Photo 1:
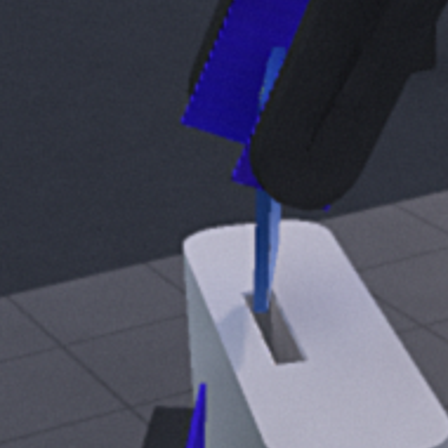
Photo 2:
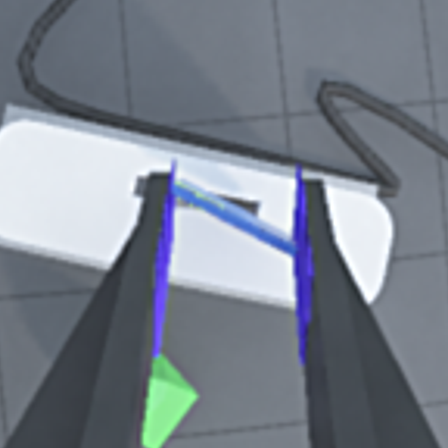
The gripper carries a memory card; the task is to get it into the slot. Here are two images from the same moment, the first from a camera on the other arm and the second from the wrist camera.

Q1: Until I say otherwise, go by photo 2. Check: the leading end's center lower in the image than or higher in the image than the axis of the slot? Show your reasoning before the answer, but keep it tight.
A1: Leading end at (232, 209), slot at (196, 198)
Gap along the axis ≈ 4.8 mm
Pushed straight in, it lands at (230, 209)
Its miss has a component of 10.6 px toward the bottom of the picture
Scale that way ≈ 4.89 px/mm
Offset = 10.6 / 4.89 = 2.2 mm
So: lower
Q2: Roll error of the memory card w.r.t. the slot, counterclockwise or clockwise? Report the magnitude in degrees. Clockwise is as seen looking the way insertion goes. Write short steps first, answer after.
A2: Across its leading end, its midline runs from (179, 181) to (284, 237)
Matched to the slot, that would run from (174, 197) to (290, 222)
So it's rolled about 15° clockwise
So: clockwise, 15°
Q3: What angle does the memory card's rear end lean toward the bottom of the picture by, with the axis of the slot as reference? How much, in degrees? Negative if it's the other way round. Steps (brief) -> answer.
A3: Leading end at (232, 209)
30 mm back along its center line: (233, 219)
If it were straight, that would be at (248, 212)
The difference has a component of 7.6 px toward the bottom of the picture
At about 5.87 px/mm, that's 7.6 / 5.87 = 1.3 mm
Its rear end leans asin(1.3 / 30) = 2° that way, so its leading end points toward the top of the picture
So: 2
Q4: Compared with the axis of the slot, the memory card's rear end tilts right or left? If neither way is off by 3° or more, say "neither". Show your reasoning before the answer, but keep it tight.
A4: Leading end at (232, 209)
30 mm back along its center line: (233, 219)
If it were straight, that would be at (248, 212)
The difference has a component of 14.6 px left
At about 5.81 px/mm, that's 14.6 / 5.81 = 2.5 mm
Its rear end leans asin(2.5 / 30) = 5° that way, so its leading end points right
So: left
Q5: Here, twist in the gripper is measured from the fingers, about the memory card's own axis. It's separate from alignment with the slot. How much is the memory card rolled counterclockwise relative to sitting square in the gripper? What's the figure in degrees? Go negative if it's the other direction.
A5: -25
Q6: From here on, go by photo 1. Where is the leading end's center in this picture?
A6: (266, 276)
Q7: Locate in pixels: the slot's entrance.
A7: (273, 325)
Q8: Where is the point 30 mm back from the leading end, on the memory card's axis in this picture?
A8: (272, 87)
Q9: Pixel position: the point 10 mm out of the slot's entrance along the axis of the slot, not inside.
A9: (270, 262)
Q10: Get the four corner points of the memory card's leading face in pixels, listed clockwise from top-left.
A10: (265, 242), (279, 243), (267, 313), (252, 312)
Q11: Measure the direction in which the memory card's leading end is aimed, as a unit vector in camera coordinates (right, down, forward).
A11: [-0.04, 0.89, 0.45]
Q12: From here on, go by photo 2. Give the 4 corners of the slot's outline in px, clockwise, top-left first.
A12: (136, 175), (260, 202), (256, 222), (132, 195)
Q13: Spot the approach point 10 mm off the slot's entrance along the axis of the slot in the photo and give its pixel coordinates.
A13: (199, 199)
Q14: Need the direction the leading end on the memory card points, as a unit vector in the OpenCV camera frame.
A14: [0.02, 0.04, 1.00]
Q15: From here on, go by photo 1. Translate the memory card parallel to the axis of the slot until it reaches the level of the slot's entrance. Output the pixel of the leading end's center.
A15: (268, 305)
